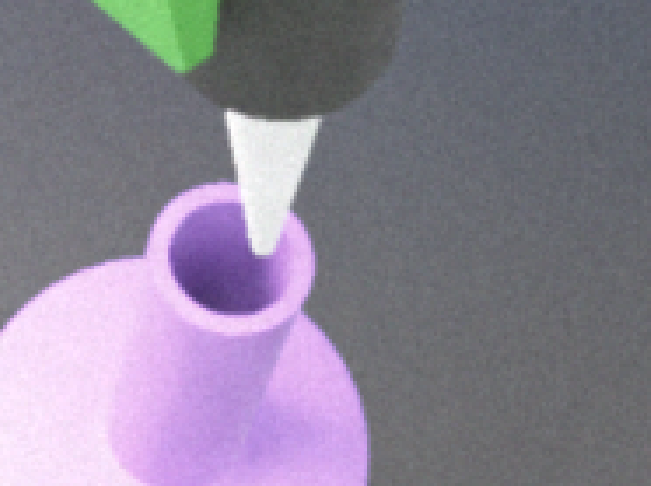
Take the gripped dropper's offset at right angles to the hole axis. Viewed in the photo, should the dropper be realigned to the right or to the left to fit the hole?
Left

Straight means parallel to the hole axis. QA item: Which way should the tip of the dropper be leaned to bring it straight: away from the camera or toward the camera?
The tip should be leaned 7.8° toward the camera.

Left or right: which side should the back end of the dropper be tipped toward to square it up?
Right

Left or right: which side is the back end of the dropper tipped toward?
Left

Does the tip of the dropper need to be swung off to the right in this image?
No.

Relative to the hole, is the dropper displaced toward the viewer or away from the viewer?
Toward the viewer

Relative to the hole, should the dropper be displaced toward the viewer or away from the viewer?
Away from the viewer

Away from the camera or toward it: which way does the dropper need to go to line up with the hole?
away
